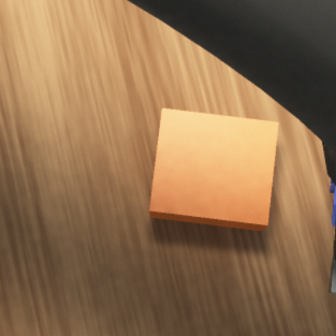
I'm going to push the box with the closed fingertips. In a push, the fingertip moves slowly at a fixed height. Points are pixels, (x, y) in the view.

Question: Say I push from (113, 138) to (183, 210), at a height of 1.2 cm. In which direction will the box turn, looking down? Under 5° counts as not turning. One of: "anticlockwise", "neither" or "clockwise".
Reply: anticlockwise
